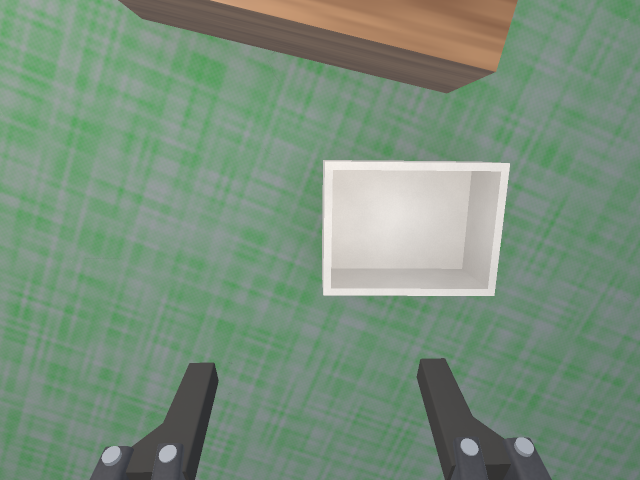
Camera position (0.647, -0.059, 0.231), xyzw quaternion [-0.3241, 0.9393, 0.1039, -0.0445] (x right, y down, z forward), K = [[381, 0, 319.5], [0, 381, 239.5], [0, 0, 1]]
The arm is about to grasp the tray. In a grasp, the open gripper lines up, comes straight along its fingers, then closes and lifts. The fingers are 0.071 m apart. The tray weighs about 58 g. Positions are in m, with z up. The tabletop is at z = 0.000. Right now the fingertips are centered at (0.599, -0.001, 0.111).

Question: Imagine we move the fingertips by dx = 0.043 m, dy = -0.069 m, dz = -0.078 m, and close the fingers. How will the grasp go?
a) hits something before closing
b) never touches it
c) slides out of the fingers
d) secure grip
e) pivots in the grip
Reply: b
